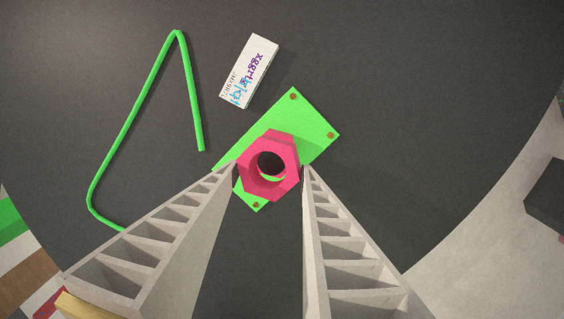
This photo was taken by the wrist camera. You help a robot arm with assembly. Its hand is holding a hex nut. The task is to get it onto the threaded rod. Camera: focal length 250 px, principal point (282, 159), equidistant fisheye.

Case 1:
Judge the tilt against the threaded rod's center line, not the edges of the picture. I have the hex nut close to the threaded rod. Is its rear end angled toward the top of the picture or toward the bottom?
Top
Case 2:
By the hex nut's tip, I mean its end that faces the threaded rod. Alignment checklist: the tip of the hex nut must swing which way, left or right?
left
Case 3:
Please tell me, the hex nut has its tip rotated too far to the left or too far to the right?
Too far to the right.
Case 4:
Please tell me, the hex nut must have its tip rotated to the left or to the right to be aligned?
To the left.
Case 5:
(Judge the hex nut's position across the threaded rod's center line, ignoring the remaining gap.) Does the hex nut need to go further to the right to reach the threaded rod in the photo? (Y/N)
N
